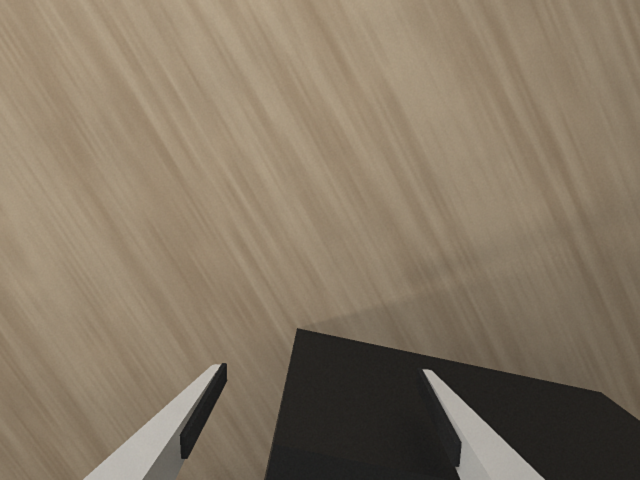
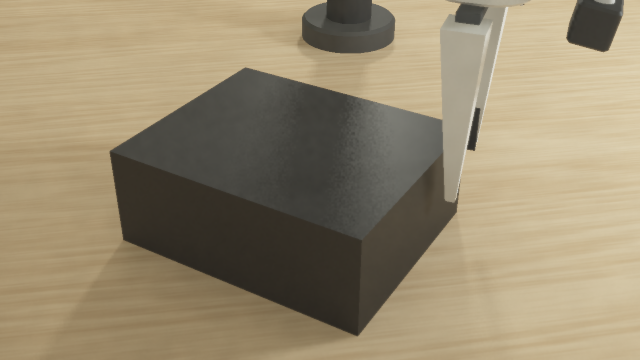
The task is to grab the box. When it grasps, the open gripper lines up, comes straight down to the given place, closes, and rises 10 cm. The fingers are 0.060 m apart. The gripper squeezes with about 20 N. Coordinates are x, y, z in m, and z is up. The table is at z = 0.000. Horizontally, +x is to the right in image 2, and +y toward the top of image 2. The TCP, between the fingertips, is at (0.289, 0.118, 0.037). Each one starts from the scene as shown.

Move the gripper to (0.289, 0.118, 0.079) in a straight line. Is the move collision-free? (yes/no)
yes

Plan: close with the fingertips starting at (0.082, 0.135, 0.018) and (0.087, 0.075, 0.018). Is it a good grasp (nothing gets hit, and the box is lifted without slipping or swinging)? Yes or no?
No
